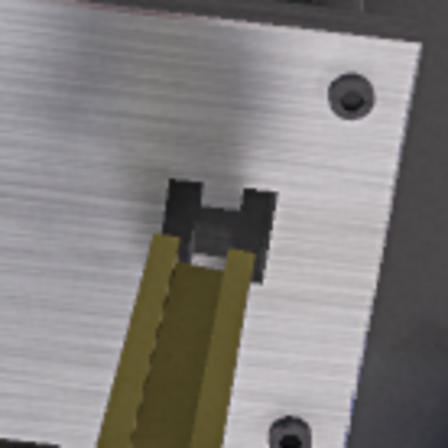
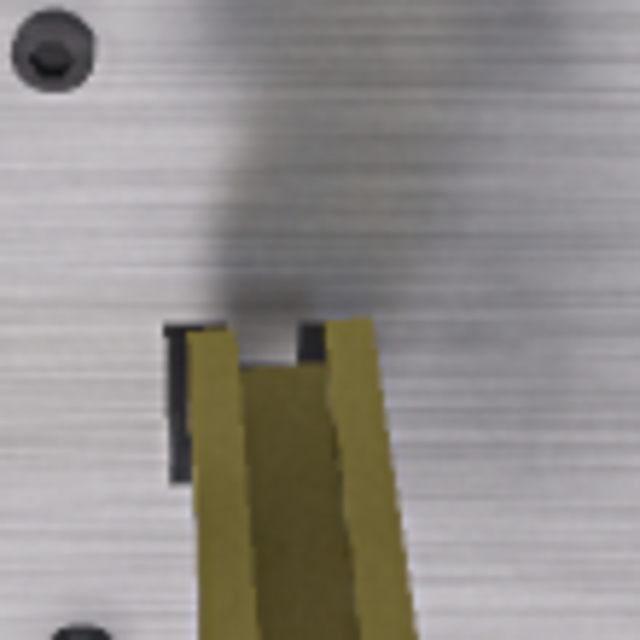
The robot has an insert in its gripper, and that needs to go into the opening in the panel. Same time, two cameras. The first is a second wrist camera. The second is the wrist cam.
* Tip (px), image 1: (198, 283)
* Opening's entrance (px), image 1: (216, 232)
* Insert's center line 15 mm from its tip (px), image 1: (172, 400)
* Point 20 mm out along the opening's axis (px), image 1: (216, 386)
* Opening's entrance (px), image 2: (262, 405)
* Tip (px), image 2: (281, 397)
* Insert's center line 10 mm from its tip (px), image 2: (293, 534)
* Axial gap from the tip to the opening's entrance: 3.4 mm
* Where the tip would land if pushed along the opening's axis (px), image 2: (285, 354)
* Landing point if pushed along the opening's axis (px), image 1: (198, 259)

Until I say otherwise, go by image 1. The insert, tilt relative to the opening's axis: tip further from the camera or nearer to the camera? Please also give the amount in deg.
0 deg

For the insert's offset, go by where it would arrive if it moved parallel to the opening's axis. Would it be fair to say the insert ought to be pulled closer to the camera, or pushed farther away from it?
pulled

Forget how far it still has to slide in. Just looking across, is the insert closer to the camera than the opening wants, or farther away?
farther away

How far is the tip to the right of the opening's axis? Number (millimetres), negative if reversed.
-1.6

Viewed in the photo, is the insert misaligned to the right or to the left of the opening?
Left

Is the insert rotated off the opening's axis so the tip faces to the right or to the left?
Right

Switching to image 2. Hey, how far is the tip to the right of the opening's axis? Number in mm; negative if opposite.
0.9
